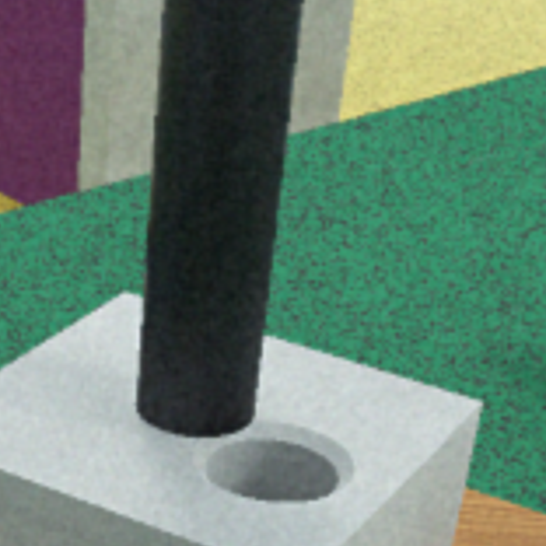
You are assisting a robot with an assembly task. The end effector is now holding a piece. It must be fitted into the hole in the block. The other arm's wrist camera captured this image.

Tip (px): (195, 408)
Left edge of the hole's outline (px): (206, 453)
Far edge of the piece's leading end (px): (199, 381)
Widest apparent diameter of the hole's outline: 135 px
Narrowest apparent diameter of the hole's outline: 66 px
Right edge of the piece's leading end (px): (254, 414)
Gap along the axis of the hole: 0.1 mm
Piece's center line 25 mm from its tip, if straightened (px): (210, 249)
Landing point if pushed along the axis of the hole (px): (195, 409)
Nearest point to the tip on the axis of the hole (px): (273, 459)
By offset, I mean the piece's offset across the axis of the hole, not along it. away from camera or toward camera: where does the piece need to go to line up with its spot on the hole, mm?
toward camera, 13.0 mm
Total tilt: 0°
